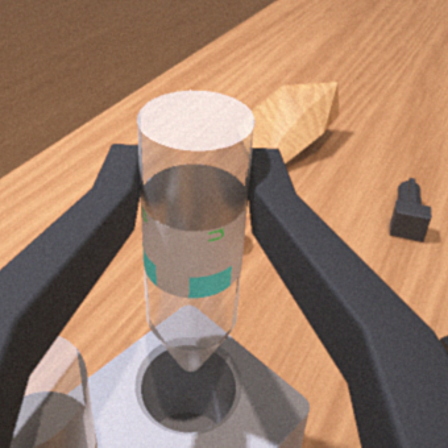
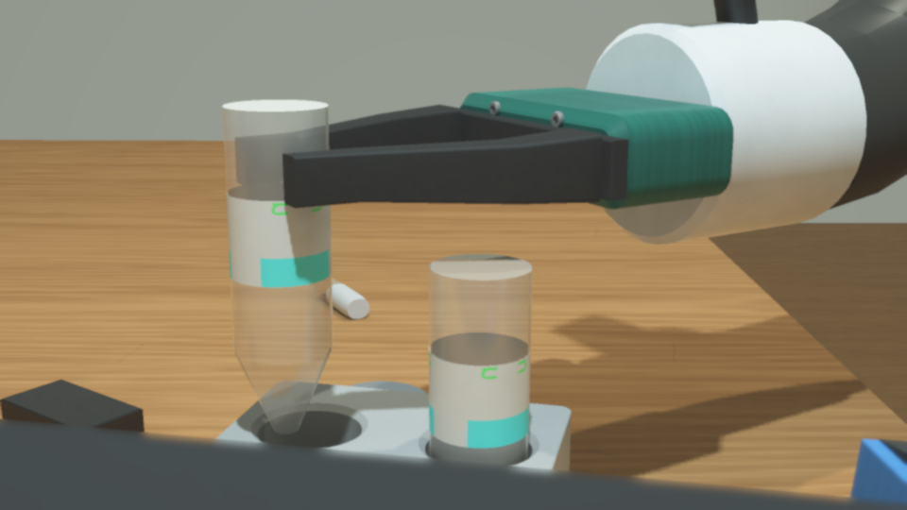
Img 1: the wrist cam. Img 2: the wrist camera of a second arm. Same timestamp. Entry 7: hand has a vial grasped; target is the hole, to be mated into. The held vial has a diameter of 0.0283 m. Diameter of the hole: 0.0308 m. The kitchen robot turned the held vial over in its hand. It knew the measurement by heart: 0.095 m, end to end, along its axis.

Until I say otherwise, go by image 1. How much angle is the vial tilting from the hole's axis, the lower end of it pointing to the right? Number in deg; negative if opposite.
0
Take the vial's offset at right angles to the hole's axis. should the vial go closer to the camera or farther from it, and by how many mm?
closer to the camera, 7.3 mm
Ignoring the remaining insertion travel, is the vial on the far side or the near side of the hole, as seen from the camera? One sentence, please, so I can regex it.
It is on the far side.
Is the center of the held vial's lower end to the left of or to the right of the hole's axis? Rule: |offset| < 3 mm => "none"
none
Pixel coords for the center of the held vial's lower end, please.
(190, 362)
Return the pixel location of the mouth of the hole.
(188, 382)
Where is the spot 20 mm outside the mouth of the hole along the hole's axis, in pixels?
(189, 342)
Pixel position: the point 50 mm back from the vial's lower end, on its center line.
(193, 252)
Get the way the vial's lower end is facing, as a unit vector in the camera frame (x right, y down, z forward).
[-0.03, 0.84, 0.54]
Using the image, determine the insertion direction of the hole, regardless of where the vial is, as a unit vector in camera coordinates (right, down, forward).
[-0.03, 0.85, 0.53]
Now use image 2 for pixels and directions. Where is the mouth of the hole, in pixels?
(309, 425)
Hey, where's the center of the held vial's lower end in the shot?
(286, 429)
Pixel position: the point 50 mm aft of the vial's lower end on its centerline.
(280, 264)
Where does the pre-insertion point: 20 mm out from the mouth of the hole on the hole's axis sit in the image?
(307, 361)
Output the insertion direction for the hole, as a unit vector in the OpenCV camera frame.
[0.00, 0.97, 0.25]
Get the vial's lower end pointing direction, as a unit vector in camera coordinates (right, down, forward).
[-0.01, 0.97, 0.25]
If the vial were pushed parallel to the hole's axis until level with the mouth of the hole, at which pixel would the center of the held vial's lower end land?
(286, 429)
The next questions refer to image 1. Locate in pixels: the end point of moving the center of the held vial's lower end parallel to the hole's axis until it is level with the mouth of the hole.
(190, 362)
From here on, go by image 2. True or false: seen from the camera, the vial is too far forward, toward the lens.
True
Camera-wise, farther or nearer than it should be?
Nearer
